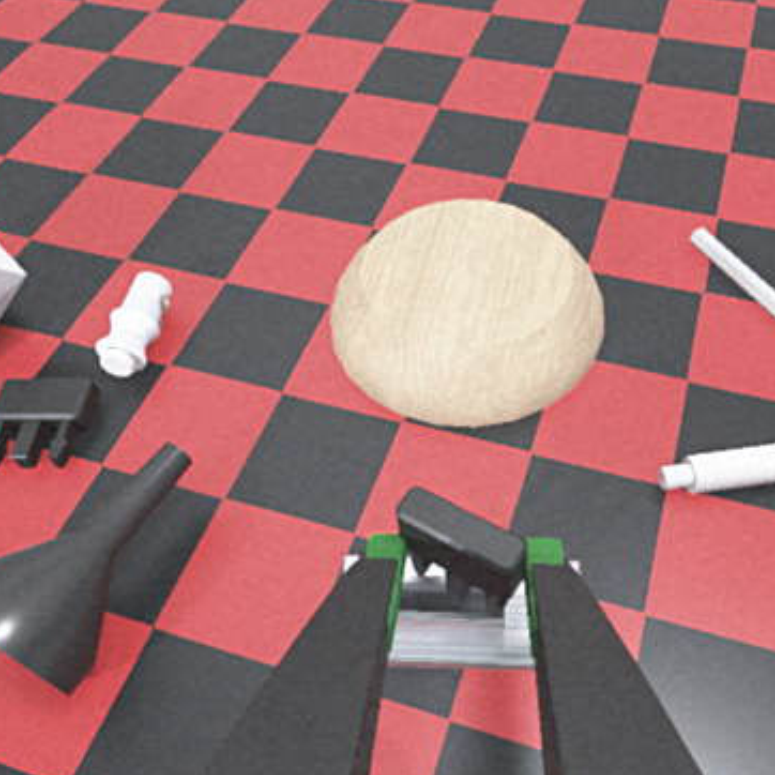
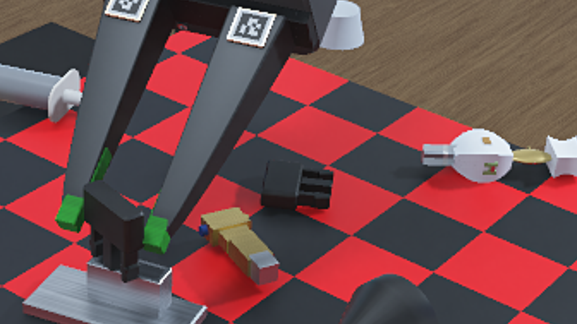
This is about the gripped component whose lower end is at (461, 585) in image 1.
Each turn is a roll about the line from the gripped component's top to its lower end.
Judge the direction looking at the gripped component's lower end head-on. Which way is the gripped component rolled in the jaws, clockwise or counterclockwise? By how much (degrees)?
29° counterclockwise
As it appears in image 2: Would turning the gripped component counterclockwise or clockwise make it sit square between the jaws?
counterclockwise
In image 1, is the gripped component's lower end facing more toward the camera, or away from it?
away
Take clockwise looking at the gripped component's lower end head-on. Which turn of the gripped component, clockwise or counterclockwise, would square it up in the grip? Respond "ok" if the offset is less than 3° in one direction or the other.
clockwise
